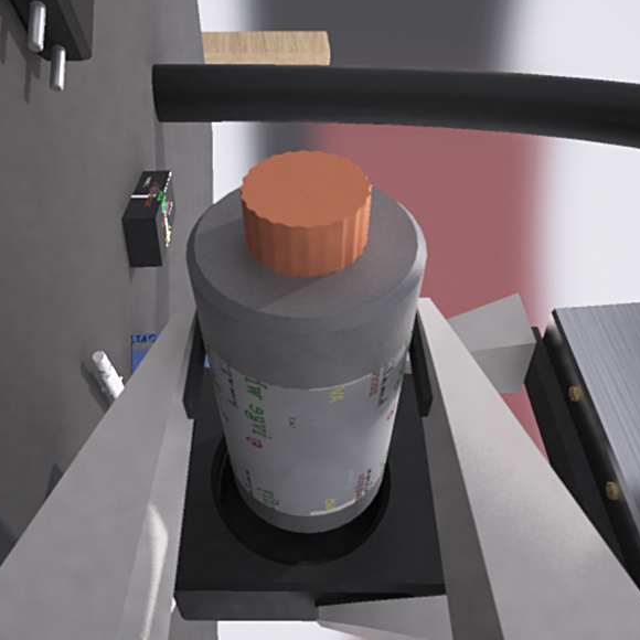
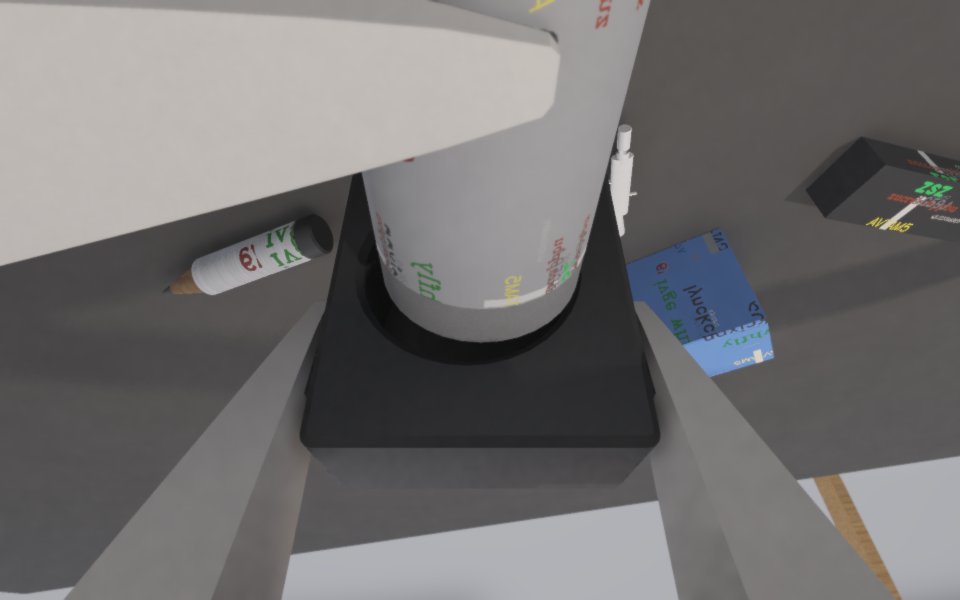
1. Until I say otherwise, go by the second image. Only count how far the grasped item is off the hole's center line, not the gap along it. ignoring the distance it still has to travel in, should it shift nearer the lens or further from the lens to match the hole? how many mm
further from the lens, 2 mm

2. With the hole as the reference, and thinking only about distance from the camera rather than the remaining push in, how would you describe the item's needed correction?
Further from the camera

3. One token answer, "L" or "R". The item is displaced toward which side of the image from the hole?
R

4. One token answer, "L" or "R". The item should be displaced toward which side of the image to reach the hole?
L

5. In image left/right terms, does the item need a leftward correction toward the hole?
Yes

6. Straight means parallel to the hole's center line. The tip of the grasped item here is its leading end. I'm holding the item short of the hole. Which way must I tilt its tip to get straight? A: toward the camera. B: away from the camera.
B
